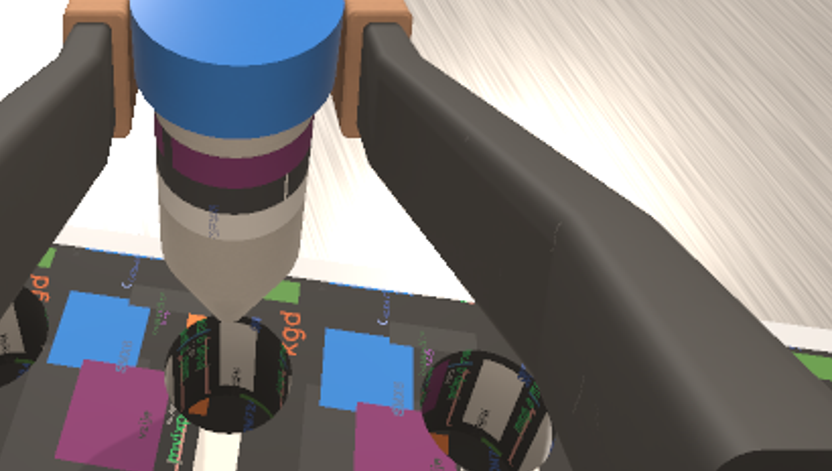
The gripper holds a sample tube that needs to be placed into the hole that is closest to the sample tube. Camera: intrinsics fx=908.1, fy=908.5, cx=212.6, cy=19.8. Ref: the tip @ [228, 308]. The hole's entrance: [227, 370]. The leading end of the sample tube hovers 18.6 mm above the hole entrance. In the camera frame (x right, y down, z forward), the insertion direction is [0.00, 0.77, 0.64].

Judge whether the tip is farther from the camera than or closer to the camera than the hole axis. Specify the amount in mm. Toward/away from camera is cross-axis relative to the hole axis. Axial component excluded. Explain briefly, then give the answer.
Tip at [228, 308], hole at [227, 370]
Gap along the axis ≈ 18.6 mm
Pushed straight in, it lands at [227, 358]
Its miss has a component of 12.4 px farther from the camera
Scale that way ≈ 4.43 px/mm
Offset = 12.4 / 4.43 = 2.8 mm
=> Farther, 2.8 mm
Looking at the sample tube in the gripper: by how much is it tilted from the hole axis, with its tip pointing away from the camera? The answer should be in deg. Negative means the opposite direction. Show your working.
Tip at [228, 308]
50 mm back along its center line: [232, 136]
If it were straight, that would be at [231, 135]
The difference has a component of 0.9 px closer to the camera
At about 4.53 px/mm, that's 0.9 / 4.53 = 0.2 mm
Its top leans asin(0.2 / 50) = 0° that way
=> 0
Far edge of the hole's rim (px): [229, 314]
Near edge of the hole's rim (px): [226, 433]
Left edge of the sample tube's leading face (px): [212, 308]
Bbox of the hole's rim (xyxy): [164, 314, 291, 433]
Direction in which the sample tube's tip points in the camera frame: [0.00, 0.77, 0.64]
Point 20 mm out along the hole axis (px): [229, 317]
